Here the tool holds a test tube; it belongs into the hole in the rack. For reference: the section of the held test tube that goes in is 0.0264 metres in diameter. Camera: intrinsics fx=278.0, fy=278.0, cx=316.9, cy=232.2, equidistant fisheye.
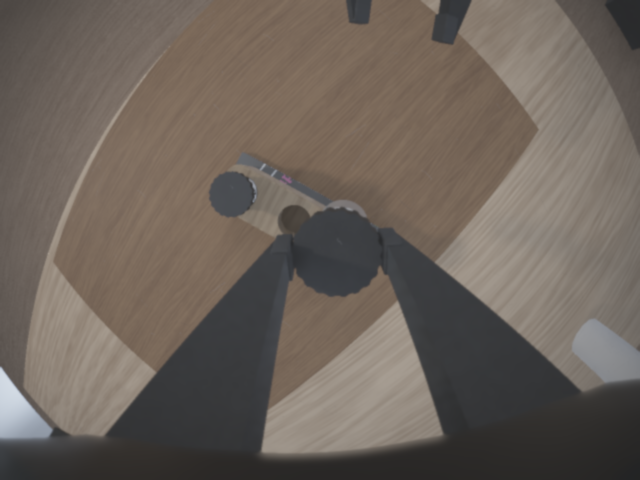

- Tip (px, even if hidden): [343, 224]
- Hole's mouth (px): [294, 221]
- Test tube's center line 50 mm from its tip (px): [336, 253]
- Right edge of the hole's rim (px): [311, 221]
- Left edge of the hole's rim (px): [277, 221]
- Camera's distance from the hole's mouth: 22.1 cm
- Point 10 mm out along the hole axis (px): [293, 223]
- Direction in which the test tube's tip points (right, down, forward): [0.14, -0.25, 0.96]
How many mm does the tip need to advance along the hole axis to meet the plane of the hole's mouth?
Unclear when looking along the axis: roughly 64 to 87 mm. A look from the side would help.
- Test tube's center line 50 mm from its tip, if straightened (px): [355, 246]
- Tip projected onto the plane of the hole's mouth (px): [335, 209]
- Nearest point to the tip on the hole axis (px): [282, 241]
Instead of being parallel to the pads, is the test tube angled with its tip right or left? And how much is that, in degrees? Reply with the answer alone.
Right, 6.7°
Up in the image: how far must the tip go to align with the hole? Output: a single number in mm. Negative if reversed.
-9.6
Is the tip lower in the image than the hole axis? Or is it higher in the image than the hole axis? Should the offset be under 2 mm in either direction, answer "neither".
Higher
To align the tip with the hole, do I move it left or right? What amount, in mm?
Left, 32.7 mm
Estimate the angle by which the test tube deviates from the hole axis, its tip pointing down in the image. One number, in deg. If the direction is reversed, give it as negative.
-3.4
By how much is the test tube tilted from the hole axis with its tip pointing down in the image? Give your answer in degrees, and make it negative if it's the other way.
-3.4
